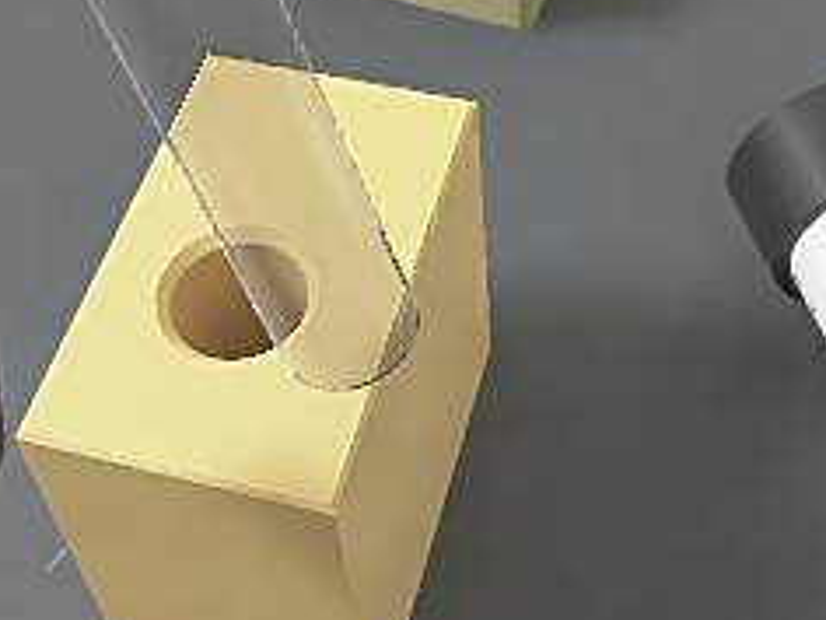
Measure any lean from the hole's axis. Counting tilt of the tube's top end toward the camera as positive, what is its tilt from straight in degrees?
-13°
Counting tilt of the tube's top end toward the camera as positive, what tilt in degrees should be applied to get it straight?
13°
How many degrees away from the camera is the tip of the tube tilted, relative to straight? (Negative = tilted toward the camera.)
-13°
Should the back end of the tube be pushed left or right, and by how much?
Right, 11°
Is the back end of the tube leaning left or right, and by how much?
Left, 11°
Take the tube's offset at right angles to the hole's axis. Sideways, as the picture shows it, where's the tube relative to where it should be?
Too far right
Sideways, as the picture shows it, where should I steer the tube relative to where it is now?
Further left
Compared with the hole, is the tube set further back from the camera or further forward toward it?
Further forward
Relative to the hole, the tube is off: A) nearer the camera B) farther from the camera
A
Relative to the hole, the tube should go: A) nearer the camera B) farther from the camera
B
